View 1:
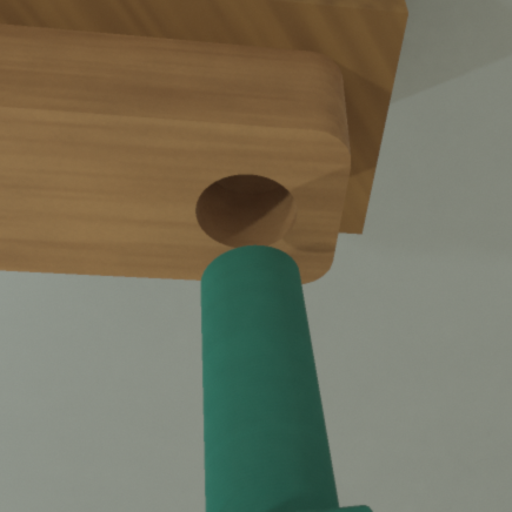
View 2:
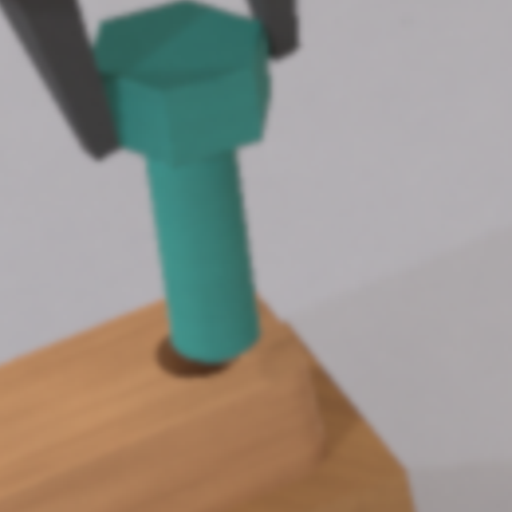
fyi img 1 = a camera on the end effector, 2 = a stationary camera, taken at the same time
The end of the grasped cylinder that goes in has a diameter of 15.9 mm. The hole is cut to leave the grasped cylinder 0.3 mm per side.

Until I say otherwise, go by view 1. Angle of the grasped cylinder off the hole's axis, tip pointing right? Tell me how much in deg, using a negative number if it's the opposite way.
-6

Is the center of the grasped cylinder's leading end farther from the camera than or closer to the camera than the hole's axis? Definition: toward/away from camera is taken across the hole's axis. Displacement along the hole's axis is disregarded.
Farther

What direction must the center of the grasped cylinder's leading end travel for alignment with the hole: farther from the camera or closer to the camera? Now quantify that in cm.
Closer, 0.76 cm

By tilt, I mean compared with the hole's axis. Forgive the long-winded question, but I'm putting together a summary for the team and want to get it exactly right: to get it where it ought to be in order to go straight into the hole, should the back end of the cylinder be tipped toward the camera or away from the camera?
Away

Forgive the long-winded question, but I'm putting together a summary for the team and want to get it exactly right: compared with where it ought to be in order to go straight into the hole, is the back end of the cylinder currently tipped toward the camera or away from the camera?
Toward

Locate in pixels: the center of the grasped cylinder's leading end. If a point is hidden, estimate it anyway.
(250, 277)

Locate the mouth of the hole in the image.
(246, 212)

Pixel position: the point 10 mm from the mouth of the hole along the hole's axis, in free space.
(243, 258)

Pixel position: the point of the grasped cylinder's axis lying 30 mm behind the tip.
(266, 449)

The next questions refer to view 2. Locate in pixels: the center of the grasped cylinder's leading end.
(216, 339)

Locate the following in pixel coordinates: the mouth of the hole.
(200, 349)

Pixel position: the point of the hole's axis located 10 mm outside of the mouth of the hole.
(188, 306)

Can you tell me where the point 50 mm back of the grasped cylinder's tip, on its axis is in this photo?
(182, 95)

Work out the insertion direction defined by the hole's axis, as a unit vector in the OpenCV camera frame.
[0.05, 0.67, 0.74]

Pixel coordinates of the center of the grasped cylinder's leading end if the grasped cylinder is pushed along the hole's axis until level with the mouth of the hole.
(224, 368)

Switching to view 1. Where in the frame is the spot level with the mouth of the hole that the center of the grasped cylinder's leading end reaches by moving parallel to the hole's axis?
(252, 246)

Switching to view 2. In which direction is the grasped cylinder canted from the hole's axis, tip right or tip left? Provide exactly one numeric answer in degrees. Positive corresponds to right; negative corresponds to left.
-6

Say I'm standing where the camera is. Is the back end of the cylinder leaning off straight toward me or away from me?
Away

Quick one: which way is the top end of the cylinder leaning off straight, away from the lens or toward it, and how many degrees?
Away from the lens, 4°

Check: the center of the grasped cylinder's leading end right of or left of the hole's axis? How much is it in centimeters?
Right, 0.33 cm

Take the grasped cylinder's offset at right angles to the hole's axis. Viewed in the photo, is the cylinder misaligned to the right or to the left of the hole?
Right
